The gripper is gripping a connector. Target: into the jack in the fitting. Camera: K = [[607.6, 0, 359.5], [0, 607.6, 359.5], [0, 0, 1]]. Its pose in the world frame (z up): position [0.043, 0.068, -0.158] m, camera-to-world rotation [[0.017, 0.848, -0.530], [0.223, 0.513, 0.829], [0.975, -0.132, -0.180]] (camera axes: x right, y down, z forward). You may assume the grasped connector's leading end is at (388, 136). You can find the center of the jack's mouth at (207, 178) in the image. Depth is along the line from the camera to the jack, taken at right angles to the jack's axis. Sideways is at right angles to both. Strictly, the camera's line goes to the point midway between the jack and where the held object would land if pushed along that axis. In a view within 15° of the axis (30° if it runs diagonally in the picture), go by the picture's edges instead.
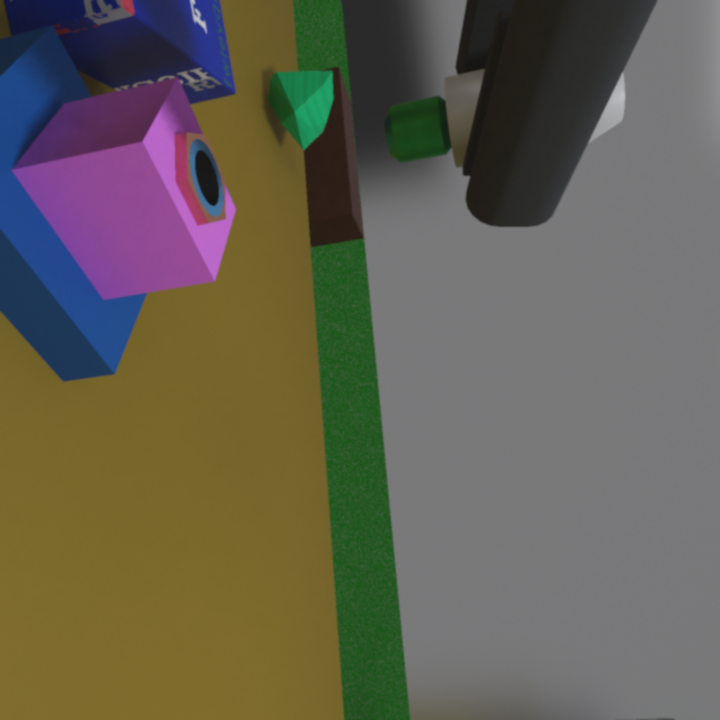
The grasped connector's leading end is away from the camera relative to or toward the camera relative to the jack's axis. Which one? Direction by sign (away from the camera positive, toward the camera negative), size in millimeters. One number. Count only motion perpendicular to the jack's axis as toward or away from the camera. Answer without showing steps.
-1.1

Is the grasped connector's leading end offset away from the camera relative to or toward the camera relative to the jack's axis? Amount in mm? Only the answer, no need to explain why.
Toward, 1.1 mm

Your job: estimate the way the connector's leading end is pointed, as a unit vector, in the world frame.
[-0.07, 0.05, -1.00]

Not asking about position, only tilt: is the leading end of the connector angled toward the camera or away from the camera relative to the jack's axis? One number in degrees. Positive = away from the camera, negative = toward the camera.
4.7

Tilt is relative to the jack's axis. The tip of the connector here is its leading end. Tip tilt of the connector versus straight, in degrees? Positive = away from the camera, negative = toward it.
+4.7°

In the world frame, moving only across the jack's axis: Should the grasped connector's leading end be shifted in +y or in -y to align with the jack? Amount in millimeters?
+y, 1.6 mm

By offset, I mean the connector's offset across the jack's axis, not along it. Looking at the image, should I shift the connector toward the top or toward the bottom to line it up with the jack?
Shift it toward the bottom of the image.

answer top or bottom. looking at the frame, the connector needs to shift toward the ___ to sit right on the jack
bottom

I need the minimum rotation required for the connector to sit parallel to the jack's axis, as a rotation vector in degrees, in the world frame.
[-3, -4, 0]

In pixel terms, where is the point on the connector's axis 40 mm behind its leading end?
(576, 98)

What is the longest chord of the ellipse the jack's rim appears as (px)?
58 px

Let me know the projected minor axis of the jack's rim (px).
20 px

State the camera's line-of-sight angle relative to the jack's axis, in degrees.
69.0°

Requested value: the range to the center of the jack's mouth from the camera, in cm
15.7 cm

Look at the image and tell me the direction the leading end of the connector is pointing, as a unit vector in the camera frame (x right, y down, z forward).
[-0.96, 0.10, 0.25]

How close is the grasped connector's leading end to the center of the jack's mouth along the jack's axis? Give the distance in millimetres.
44.7 mm

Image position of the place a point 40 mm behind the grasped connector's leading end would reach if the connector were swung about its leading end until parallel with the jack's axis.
(573, 98)

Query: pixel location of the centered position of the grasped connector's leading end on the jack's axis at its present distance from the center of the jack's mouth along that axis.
(390, 141)

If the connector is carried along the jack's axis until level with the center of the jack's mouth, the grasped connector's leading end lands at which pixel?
(204, 173)
